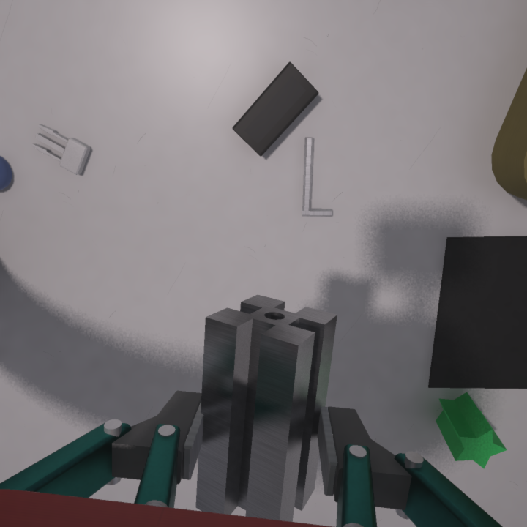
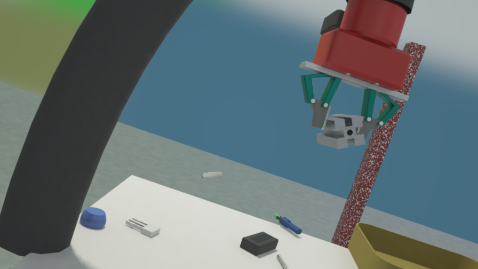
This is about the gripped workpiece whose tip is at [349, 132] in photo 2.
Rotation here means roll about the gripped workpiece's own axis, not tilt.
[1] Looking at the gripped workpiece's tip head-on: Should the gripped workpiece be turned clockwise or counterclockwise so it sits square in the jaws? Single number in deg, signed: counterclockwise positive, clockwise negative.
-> -26.6
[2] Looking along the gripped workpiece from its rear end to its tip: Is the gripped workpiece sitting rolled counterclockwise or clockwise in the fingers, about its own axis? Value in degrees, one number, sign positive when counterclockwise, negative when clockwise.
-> -26.6
